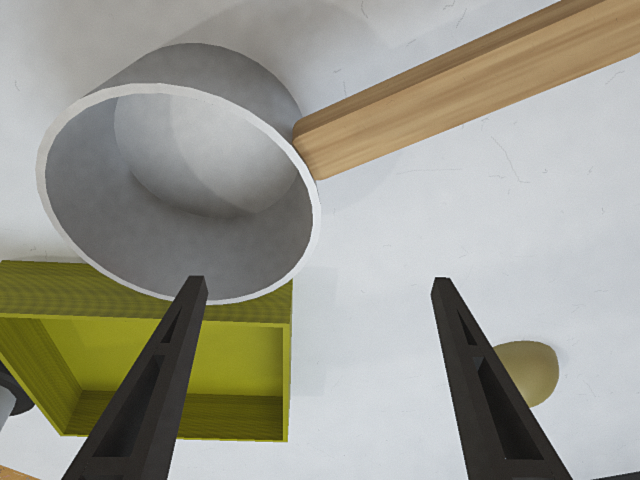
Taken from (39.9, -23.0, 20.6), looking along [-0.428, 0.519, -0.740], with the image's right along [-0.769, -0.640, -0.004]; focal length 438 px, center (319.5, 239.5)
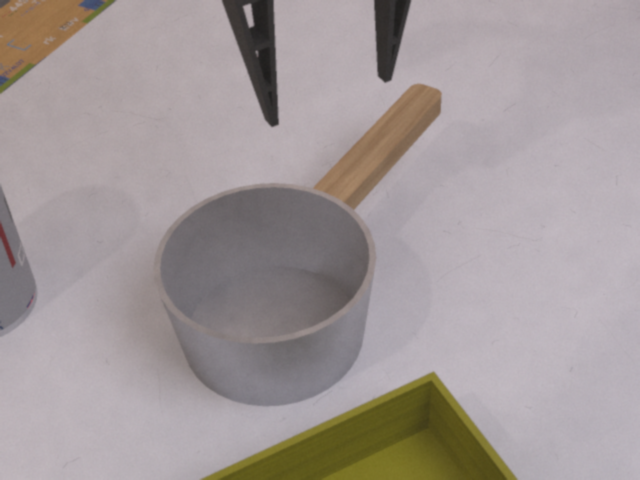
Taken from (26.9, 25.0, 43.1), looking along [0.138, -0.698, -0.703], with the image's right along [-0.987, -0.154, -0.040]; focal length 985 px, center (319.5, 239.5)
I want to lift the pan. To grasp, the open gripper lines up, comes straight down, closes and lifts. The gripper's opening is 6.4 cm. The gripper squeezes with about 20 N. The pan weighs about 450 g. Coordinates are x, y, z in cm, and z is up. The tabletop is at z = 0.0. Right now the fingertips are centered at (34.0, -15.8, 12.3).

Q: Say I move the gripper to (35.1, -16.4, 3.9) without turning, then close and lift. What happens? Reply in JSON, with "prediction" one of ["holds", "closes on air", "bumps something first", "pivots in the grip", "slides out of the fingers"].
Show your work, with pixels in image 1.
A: Open fingertips: (230, 112) and (387, 113)
Their height above the table: 3.9 cm
Way in: a finger hits the pan at (402, 144).
Answer: {"prediction": "bumps something first"}

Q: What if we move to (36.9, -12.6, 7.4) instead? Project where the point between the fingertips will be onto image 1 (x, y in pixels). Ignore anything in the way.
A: (204, 197)

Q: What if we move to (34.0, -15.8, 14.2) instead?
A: (319, 342)

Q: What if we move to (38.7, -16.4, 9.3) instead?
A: (203, 121)

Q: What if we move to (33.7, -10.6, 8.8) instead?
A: (244, 290)
